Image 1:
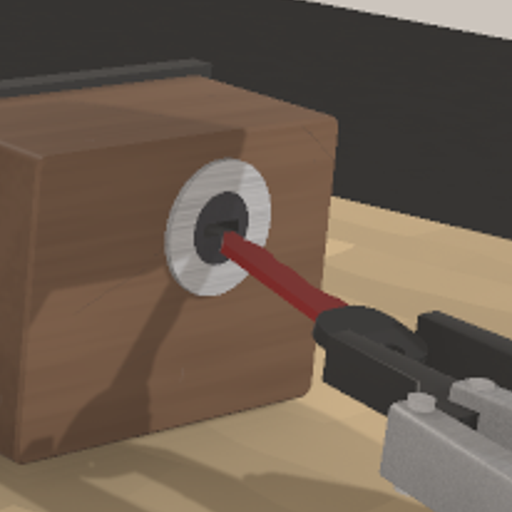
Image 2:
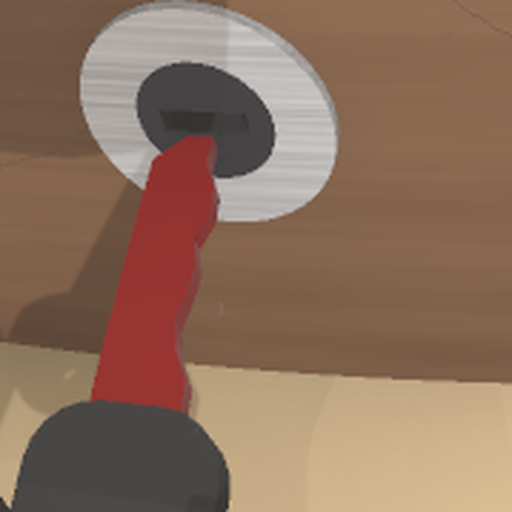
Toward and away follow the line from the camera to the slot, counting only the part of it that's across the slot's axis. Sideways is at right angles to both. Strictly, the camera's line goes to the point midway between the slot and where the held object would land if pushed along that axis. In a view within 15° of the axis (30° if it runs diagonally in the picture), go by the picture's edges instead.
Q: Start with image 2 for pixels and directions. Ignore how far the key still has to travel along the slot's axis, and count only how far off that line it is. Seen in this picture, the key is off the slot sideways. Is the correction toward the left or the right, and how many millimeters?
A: Toward the left, 0.6 mm

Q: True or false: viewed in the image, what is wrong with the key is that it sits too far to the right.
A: True

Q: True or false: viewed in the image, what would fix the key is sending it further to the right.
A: False

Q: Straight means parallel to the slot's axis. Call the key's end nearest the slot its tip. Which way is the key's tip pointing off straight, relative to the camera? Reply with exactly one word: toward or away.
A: toward

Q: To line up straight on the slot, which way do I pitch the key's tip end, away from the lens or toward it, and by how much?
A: Away from the lens, 12°

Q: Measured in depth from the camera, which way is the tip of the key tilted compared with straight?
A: Toward the camera

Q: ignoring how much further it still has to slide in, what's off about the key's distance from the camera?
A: it's too far

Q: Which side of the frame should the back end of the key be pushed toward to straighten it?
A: Left

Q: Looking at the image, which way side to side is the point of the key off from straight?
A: Left
